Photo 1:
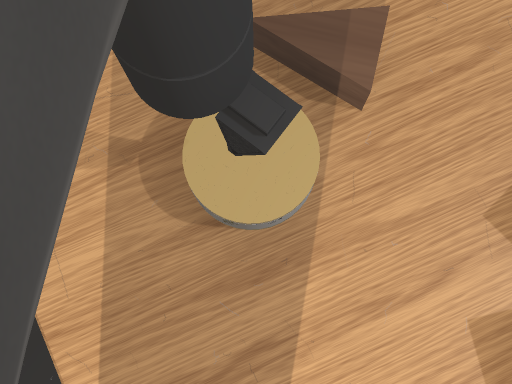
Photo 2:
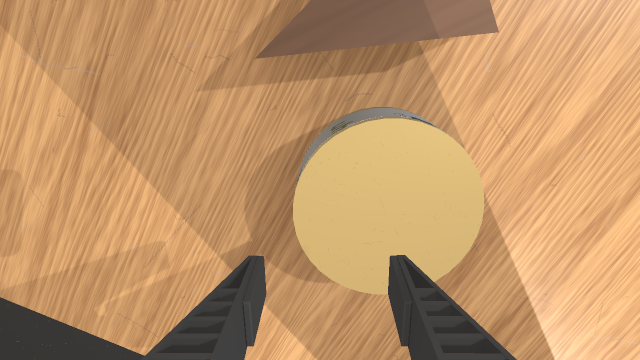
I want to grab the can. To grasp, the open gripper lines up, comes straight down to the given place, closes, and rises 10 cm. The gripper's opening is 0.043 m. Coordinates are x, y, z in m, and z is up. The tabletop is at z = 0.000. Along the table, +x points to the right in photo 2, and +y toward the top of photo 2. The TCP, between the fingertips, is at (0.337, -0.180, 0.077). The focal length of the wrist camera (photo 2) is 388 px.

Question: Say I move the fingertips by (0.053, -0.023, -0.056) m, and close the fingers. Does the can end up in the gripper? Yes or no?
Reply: No

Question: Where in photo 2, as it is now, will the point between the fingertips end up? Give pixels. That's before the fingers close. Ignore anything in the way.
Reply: (432, 254)

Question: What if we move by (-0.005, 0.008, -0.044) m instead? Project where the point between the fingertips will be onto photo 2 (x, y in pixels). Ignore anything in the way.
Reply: (314, 206)

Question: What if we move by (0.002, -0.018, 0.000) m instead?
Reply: (332, 317)

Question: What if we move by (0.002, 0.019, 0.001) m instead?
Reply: (332, 226)
